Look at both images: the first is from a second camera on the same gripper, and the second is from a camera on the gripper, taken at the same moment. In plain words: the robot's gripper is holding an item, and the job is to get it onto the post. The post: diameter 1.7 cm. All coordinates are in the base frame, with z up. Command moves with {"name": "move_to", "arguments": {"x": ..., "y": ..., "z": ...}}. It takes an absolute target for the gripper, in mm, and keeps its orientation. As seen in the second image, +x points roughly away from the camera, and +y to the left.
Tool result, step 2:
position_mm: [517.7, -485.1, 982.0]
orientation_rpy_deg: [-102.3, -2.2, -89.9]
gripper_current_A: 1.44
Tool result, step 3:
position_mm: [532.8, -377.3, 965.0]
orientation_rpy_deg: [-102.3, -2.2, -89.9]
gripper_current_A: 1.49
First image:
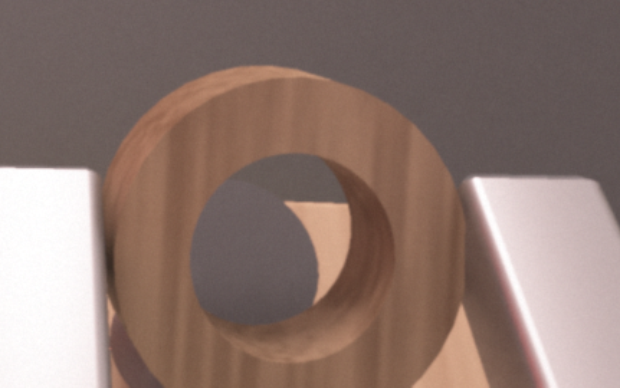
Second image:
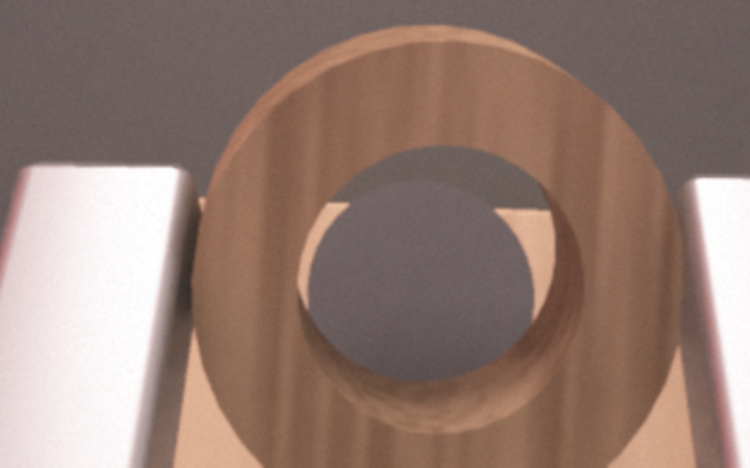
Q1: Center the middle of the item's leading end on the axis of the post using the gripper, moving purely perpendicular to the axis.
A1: {"name": "move_to", "arguments": {"x": 533.0, "y": -377.3, "z": 965.0}}
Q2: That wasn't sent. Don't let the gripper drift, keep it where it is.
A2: {"name": "move_to", "arguments": {"x": 532.8, "y": -377.3, "z": 965.0}}
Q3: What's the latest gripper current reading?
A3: 1.49 A
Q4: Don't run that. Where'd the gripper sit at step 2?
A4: [517.7, -485.1, 982.0]
